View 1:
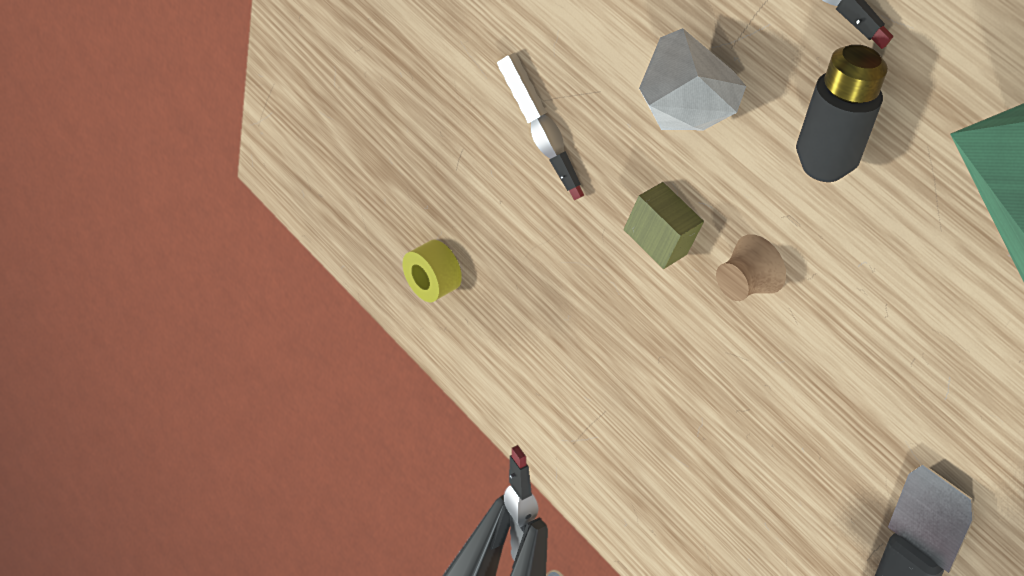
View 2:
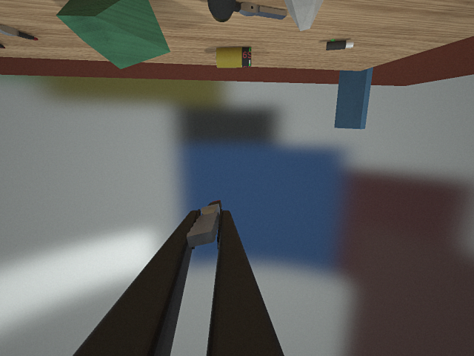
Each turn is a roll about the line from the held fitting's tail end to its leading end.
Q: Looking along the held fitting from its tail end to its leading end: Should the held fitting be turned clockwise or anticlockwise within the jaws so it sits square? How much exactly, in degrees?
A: 13° clockwise
